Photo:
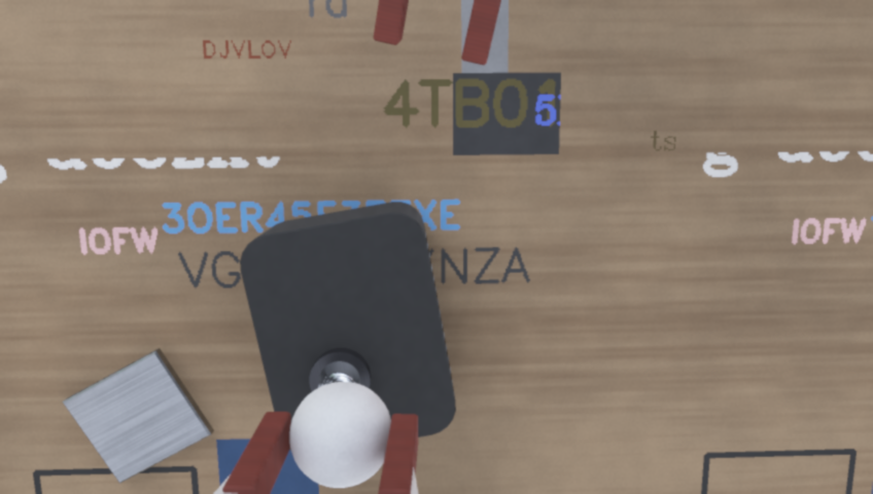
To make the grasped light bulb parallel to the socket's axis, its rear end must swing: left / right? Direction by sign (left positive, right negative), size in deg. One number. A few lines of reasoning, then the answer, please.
Leading end at (337, 391)
30 mm back along its center line: (342, 439)
If it were straight, that would be at (322, 441)
The difference has a component of 18.6 px right
At about 4.1 px/mm, that's 18.6 / 4.1 = 4.5 mm
Its rear end leans asin(4.5 / 30) = 9° that way, so its leading end points left
Answer: +9

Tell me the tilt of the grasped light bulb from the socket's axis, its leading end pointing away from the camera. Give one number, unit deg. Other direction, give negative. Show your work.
Leading end at (337, 391)
30 mm back along its center line: (342, 439)
If it were straight, that would be at (322, 441)
The difference has a component of 6.0 px toward the camera
At about 3.81 px/mm, that's 6.0 / 3.81 = 1.6 mm
Its rear end leans asin(1.6 / 30) = 3° that way, so its leading end points away from the camera
Answer: +3
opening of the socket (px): (339, 381)
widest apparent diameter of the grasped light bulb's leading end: 40 px
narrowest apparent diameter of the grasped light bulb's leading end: 37 px
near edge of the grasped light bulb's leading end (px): (342, 372)
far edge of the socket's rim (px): (334, 399)
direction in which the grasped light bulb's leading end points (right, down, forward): [-0.20, -0.17, 0.97]
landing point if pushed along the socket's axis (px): (340, 380)
